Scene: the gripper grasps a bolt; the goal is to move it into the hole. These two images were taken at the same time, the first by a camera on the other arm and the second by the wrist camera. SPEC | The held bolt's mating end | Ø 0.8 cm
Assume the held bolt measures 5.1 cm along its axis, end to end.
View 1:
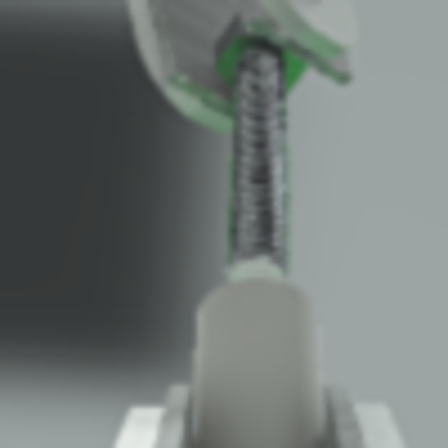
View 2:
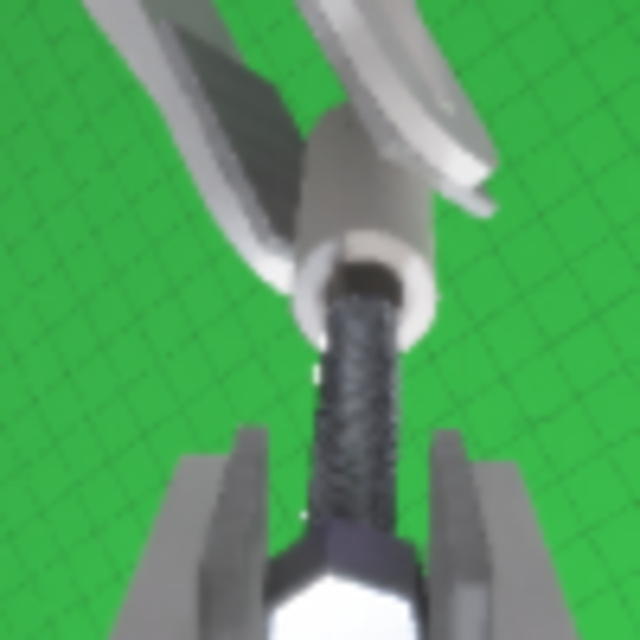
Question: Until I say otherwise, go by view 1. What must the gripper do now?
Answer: It's lined up and straight, so guide it straight in.
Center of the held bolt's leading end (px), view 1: (257, 278)
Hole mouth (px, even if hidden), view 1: (257, 316)
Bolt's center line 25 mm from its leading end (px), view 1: (259, 149)
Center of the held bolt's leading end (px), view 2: (361, 326)
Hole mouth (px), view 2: (363, 299)
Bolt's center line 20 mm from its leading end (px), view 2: (356, 431)
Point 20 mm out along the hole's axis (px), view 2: (361, 394)
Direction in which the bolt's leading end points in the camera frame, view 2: [0.03, -0.58, 0.82]
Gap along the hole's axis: 6.3 mm
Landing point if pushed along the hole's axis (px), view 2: (362, 298)
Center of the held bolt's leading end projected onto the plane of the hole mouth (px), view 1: (257, 316)
